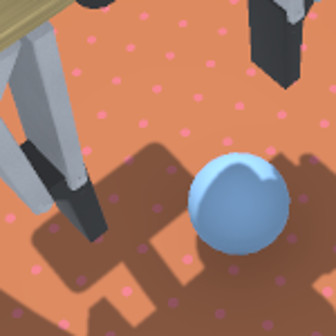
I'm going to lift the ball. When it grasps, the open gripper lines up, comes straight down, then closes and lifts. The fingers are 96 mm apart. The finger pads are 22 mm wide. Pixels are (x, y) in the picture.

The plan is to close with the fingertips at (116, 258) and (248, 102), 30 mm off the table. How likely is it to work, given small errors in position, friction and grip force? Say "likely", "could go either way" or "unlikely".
unlikely
